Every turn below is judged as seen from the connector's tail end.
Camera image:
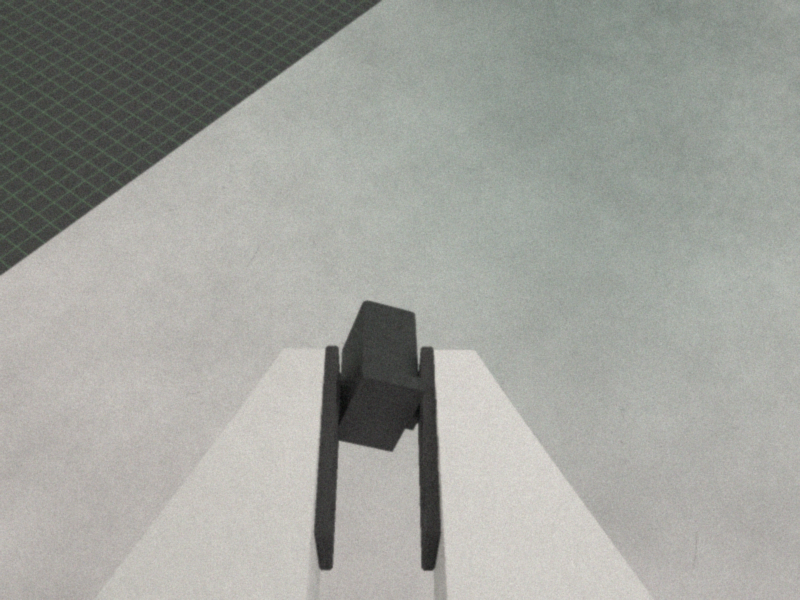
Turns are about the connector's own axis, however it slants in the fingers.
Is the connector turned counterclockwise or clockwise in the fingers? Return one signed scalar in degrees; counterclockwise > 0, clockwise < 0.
-18
